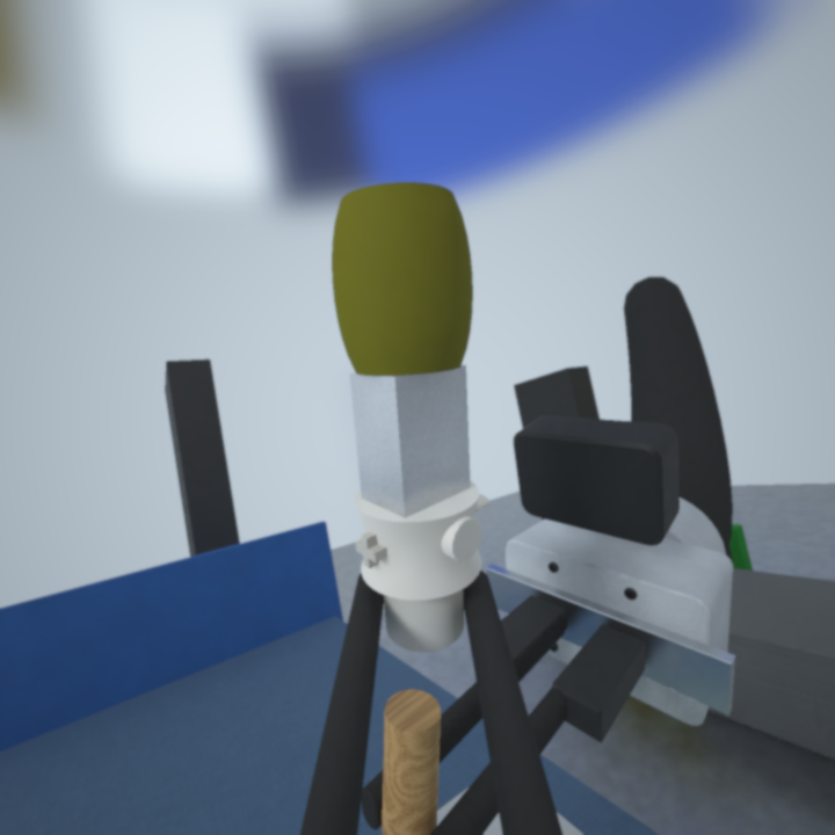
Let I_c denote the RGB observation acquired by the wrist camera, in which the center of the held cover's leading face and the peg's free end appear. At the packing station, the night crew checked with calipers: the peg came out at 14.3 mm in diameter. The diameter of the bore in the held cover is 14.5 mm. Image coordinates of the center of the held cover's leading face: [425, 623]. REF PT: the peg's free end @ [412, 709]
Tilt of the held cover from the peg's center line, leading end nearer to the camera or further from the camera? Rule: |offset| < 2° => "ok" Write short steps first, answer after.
If it were straight, the held cover would be seen about 60° from end-on
It's seen about 51° from end-on
Its back end leans 60 - 51 = 9° nearer to the camera, so its leading end points further from the camera
=> further
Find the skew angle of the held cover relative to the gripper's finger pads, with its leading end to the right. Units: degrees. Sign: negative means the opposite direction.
4
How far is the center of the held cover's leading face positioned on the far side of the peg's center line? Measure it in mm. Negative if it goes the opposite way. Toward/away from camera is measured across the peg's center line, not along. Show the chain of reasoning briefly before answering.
Leading end at [425, 623], peg at [412, 709]
Gap along the axis ≈ 22.0 mm
Pushed straight on, it lands at [422, 705]
Its miss has a component of 5.0 px further from the camera
Scale that way ≈ 2.95 px/mm
Offset = 5.0 / 2.95 = 1.7 mm
=> 1.7
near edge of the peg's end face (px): [411, 732]
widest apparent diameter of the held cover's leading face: 78 px
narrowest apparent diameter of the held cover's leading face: 55 px
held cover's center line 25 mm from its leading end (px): [419, 534]
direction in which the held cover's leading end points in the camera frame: [0.06, 0.97, 0.22]
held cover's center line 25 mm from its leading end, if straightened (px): [428, 527]
